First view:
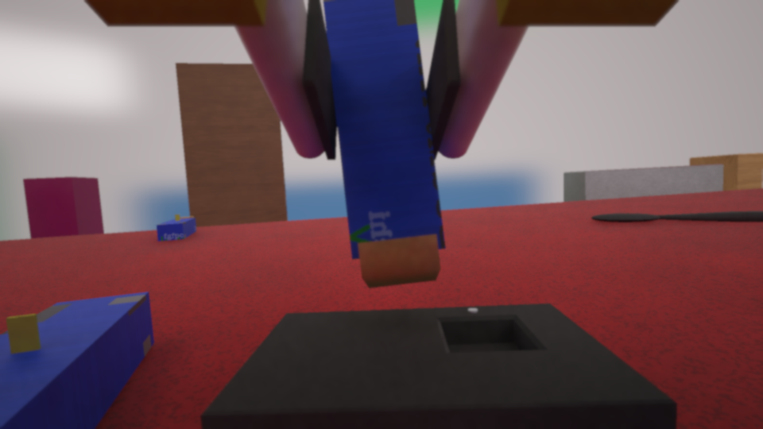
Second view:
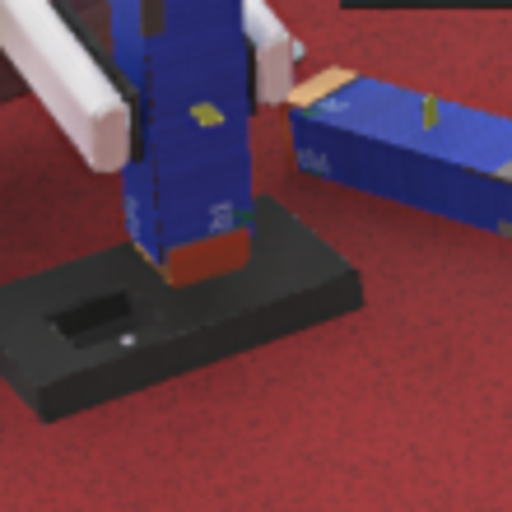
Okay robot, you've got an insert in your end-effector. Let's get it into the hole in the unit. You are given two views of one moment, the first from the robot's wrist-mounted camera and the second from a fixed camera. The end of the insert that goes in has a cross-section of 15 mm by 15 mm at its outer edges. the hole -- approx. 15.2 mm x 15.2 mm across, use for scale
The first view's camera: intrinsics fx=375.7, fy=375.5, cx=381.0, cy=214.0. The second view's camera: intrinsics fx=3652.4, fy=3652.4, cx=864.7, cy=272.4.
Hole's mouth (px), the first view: (485, 331)
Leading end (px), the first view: (401, 280)
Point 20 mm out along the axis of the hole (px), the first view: (481, 226)
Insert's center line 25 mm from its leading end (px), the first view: (387, 162)
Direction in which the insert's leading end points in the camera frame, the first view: [0.12, 0.99, -0.06]
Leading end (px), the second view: (191, 260)
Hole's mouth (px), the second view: (103, 316)
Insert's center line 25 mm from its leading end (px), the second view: (184, 138)
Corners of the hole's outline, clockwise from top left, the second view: (46, 314), (126, 285), (160, 318), (79, 348)
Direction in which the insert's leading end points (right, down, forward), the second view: [-0.06, 0.83, 0.56]
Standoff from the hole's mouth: 8.6 mm
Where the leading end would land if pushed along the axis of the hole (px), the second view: (199, 303)
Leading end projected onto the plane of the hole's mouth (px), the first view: (403, 320)
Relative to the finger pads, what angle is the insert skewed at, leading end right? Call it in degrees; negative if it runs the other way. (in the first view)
+7
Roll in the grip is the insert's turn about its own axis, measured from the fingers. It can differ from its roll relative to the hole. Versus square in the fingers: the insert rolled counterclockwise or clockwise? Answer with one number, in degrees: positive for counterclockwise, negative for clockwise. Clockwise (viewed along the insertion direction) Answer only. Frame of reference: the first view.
-1
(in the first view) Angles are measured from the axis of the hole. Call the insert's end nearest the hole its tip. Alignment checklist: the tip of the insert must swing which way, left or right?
left
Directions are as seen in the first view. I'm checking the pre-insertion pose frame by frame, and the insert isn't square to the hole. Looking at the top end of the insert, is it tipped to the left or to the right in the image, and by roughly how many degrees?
To the left, about 5°
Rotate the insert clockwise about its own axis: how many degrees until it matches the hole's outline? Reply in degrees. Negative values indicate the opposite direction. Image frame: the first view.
+2
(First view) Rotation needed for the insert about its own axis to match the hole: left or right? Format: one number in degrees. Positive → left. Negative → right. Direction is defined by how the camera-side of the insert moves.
+2
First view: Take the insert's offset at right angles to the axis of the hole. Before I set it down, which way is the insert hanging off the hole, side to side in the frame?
Left
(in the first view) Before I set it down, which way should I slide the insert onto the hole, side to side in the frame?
Right
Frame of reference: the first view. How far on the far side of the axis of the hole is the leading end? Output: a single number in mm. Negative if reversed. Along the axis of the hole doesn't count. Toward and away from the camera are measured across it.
+5.5
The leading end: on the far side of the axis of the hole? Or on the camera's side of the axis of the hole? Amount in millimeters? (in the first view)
5.5 mm to the far side
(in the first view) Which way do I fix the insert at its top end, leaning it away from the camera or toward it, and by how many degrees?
Toward the camera, 7°
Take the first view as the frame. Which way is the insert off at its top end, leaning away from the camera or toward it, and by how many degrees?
Away from the camera, 7°
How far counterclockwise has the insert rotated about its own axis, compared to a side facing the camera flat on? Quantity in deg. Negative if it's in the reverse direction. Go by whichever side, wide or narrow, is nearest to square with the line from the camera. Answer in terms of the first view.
+1
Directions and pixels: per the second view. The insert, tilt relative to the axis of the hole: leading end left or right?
Left
